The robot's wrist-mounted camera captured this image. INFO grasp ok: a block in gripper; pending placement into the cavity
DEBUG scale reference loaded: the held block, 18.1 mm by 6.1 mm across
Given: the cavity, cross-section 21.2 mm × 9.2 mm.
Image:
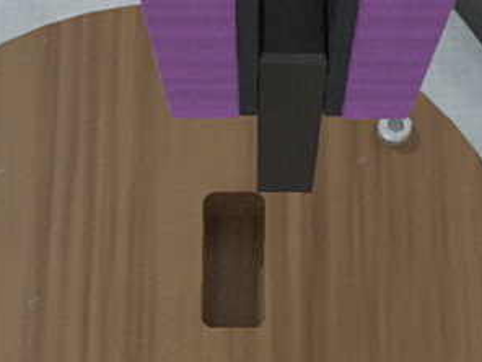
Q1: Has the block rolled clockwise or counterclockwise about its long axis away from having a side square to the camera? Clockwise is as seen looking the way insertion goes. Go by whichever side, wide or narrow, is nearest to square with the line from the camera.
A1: Counterclockwise

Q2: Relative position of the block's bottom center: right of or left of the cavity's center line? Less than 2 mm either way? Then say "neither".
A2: Right

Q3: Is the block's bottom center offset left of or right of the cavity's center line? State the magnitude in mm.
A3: 6.2 mm right

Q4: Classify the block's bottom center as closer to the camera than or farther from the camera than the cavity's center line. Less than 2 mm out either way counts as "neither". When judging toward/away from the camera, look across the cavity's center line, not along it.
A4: neither
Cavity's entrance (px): (233, 258)
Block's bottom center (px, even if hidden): (284, 120)
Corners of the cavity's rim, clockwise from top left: (203, 191), (265, 192), (265, 328), (200, 327)
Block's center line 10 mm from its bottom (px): (287, 59)
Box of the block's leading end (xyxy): [259, 51, 309, 192]
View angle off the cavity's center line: 26°
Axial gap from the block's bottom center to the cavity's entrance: 31.9 mm
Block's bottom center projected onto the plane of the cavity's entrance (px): (276, 254)
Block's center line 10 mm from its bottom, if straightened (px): (287, 59)
